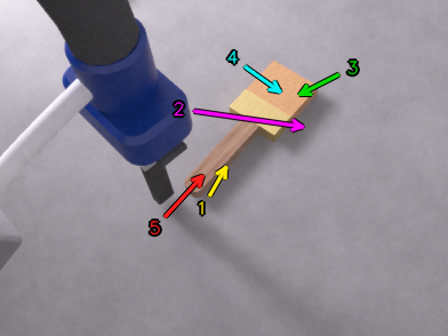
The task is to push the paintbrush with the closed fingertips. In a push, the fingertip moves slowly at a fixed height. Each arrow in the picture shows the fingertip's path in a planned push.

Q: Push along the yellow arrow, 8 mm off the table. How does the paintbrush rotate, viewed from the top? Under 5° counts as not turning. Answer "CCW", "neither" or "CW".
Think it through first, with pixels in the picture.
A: The push goes from [209, 195] to [225, 167].
In the picture, it goes mostly up.
The center of mass is at [256, 119].
The push's line passes through the center of mass.
Pushing up, through the center of mass, slides it with almost no turn.
Answer: neither
